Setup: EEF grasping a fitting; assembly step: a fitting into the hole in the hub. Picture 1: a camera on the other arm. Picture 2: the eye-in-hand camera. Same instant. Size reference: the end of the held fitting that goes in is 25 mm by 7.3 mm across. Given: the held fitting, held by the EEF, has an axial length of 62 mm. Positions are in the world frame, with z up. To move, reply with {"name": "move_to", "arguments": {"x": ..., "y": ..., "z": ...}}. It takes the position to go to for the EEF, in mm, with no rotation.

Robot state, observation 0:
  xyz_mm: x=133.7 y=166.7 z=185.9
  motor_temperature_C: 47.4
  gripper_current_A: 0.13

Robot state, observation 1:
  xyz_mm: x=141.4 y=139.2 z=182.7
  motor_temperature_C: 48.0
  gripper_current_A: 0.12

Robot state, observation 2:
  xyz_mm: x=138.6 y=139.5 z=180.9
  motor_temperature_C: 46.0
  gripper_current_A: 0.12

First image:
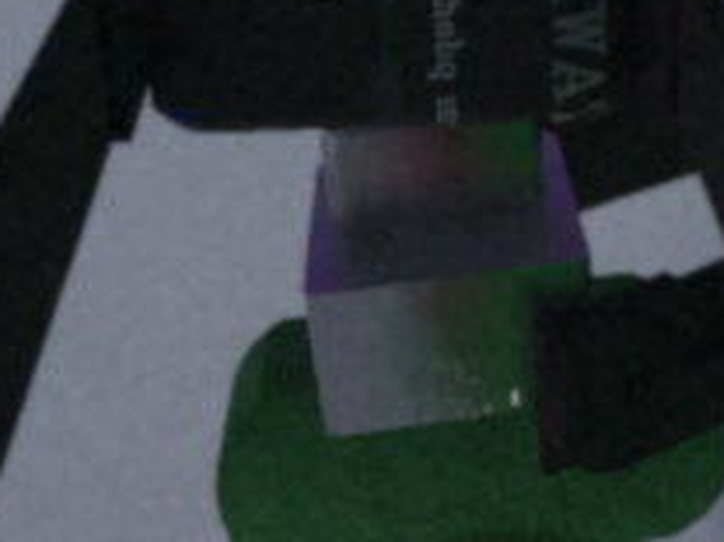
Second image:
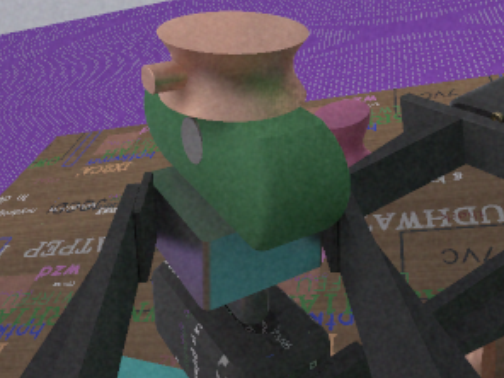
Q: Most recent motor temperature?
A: 46.0 C
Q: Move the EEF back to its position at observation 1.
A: {"name": "move_to", "arguments": {"x": 141.4, "y": 139.2, "z": 182.7}}
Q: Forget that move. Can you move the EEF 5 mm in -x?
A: {"name": "move_to", "arguments": {"x": 133.6, "y": 139.5, "z": 180.9}}
